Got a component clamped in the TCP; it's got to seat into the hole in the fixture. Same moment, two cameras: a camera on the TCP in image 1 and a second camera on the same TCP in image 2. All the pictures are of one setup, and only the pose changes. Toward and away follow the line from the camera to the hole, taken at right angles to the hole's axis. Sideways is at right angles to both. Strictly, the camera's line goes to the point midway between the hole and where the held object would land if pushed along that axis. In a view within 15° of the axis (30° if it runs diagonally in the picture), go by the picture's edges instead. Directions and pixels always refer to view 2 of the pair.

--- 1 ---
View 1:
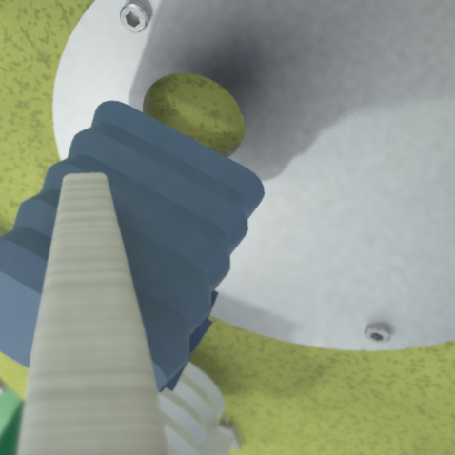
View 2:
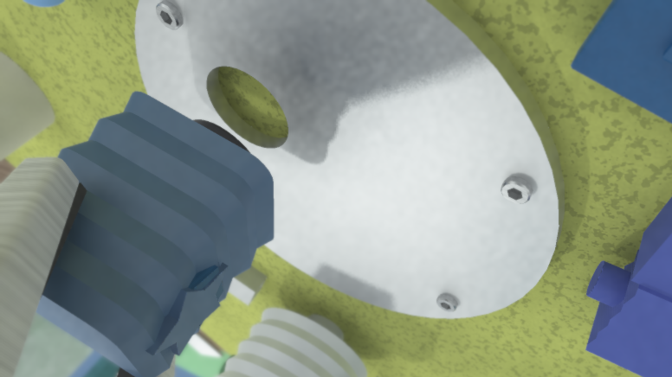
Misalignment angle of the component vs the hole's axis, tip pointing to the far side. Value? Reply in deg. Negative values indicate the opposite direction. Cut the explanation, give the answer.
-2
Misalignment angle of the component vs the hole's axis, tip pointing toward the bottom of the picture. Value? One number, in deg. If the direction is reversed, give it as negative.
0
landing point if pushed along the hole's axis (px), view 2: [253, 127]
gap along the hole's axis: 11.4 mm

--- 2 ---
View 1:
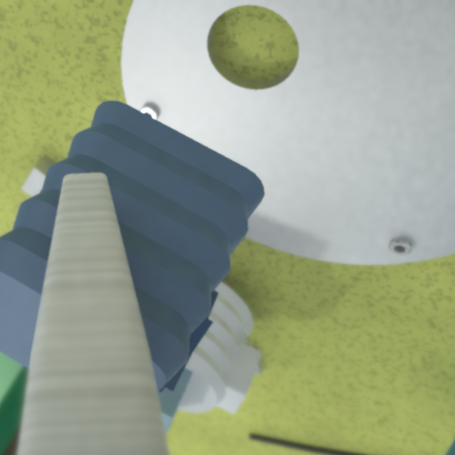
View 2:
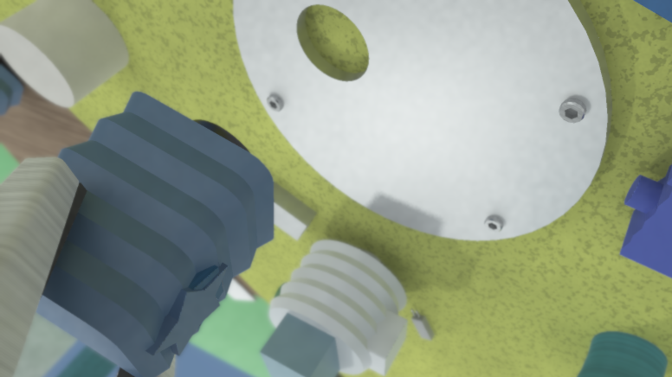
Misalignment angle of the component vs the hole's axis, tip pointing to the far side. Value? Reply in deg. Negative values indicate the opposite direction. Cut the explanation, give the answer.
0
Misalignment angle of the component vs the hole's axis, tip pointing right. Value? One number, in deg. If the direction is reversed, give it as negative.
0
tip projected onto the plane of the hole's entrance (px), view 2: [327, 52]
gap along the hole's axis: 46.1 mm
